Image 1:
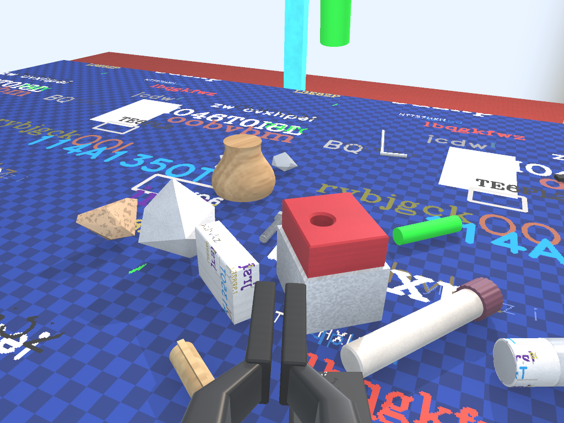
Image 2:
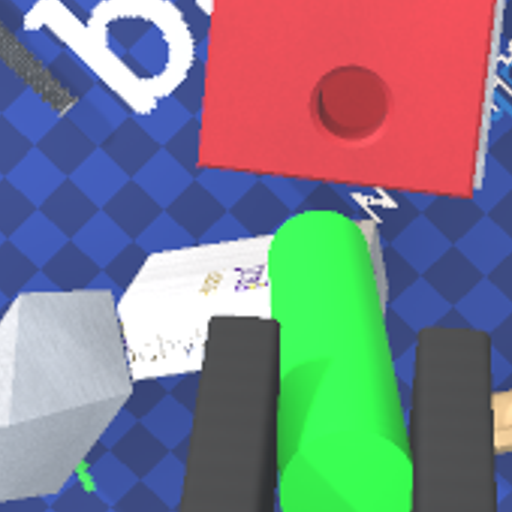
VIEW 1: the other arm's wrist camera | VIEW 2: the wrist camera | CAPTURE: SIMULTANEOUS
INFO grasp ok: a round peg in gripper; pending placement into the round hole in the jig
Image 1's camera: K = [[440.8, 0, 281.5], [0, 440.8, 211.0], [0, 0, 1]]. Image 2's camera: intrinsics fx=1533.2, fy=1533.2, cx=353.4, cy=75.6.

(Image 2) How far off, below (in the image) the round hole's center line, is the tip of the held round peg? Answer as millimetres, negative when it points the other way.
1
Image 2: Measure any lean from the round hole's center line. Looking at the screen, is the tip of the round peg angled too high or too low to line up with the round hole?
Too high
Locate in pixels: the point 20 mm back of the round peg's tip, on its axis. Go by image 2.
(328, 335)
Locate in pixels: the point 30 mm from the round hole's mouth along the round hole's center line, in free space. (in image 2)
(339, 146)
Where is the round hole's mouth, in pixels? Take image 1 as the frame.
(321, 219)
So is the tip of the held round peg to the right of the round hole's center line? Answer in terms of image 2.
Yes
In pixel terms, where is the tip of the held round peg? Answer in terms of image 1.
(334, 41)
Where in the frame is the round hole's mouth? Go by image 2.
(351, 107)
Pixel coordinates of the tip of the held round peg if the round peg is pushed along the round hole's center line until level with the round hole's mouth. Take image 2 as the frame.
(360, 111)
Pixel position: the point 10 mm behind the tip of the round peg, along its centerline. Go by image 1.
(335, 16)
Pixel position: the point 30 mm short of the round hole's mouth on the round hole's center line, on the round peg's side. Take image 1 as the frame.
(325, 165)
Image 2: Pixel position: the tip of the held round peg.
(318, 257)
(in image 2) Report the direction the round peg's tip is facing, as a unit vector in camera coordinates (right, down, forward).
[-0.07, -0.30, 0.95]
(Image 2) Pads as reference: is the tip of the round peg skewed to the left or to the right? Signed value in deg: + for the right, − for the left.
-6
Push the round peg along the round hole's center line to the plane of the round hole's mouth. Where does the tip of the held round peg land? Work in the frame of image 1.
(322, 220)
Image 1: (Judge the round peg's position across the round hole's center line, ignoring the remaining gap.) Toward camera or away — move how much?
2 mm away from the camera.
